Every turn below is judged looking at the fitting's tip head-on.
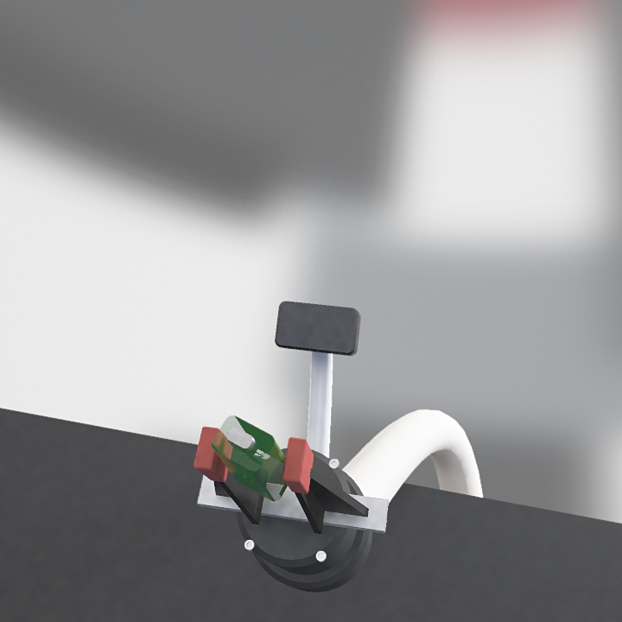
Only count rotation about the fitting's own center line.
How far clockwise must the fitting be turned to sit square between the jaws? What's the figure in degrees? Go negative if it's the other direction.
-20
